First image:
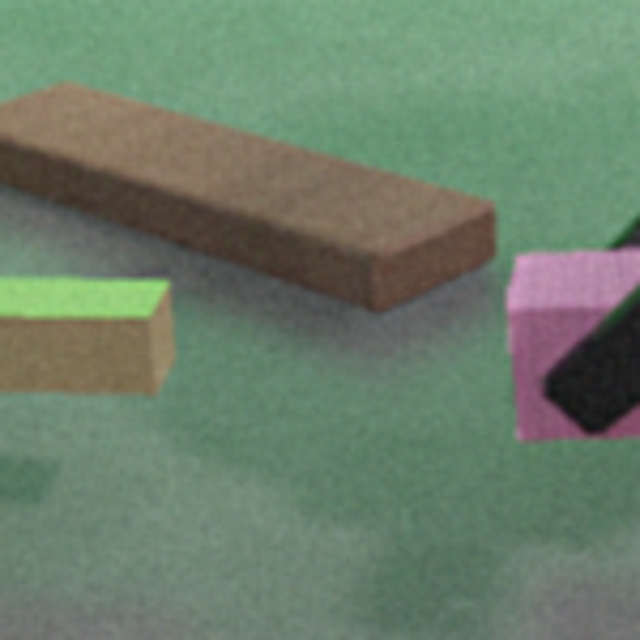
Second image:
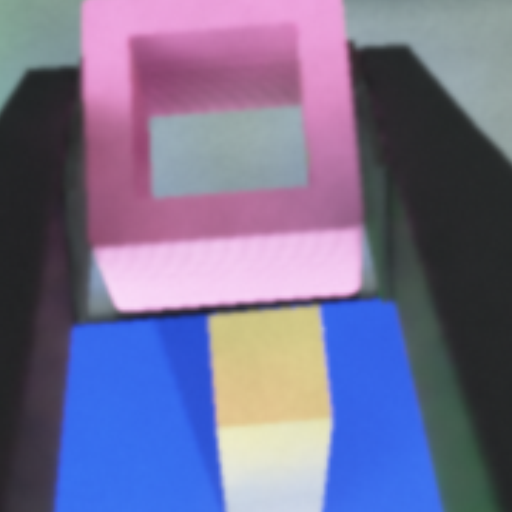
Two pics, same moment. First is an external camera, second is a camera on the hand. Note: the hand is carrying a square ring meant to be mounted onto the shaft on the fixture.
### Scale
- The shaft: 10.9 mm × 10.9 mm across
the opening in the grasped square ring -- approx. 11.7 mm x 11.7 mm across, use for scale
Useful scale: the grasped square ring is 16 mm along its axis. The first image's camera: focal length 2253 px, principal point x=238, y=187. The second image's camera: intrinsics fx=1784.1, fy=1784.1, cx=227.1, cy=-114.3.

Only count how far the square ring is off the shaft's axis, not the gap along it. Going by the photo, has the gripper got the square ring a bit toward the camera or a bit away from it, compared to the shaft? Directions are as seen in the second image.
A bit away from the camera, 1.4 mm.
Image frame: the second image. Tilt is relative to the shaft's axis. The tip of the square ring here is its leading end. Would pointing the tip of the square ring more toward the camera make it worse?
No
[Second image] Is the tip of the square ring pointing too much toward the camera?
No
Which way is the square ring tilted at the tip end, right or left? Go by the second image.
Right
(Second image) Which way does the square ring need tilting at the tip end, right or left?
Left
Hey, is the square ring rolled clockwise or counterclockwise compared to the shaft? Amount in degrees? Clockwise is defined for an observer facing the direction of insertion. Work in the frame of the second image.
1° clockwise
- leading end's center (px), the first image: x=516, y=346
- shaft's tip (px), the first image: x=162, y=338
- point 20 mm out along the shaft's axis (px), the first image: x=317, y=341
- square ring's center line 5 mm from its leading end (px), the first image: x=557, y=345
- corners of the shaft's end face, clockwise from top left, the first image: x=168, y=281, x=175, y=358, x=156, y=395, x=148, y=316
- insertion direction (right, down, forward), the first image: [-0.98, 0.00, 0.21]
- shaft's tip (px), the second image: x=269, y=366
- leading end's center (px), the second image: x=230, y=184
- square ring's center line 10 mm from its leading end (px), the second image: x=222, y=139
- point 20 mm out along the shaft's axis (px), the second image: x=268, y=302
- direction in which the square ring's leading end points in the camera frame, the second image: [0.05, 0.46, 0.88]
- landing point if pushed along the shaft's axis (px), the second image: x=239, y=352
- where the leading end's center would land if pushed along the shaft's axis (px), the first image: x=168, y=340
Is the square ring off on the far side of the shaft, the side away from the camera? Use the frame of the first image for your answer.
Yes
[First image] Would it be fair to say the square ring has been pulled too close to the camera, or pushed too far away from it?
pushed
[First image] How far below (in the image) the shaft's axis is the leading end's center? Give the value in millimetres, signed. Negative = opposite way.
0.2
